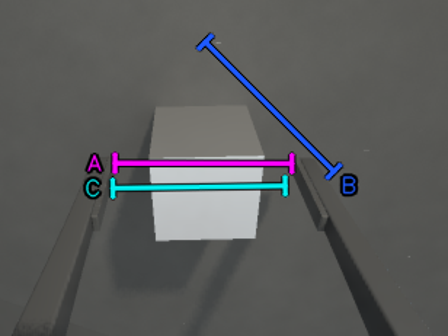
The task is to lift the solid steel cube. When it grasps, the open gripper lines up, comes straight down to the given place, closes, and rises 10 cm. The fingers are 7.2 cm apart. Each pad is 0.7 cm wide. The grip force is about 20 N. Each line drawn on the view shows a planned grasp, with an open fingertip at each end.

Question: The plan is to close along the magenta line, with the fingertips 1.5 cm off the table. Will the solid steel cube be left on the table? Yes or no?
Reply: No
